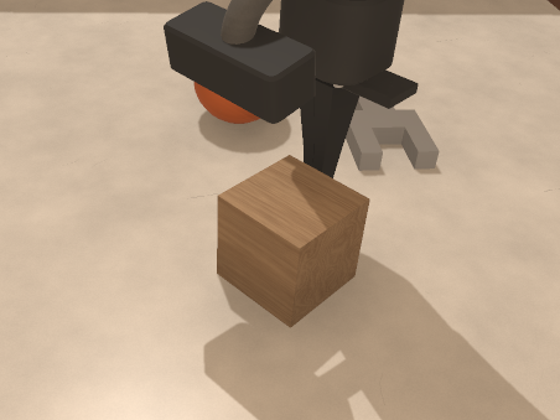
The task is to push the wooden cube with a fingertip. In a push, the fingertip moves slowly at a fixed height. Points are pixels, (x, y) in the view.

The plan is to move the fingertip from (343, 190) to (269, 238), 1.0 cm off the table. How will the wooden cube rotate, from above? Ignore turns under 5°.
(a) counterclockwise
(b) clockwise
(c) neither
a

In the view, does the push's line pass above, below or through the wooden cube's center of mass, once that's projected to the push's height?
Above it

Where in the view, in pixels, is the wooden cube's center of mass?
(289, 238)

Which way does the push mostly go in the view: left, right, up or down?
left
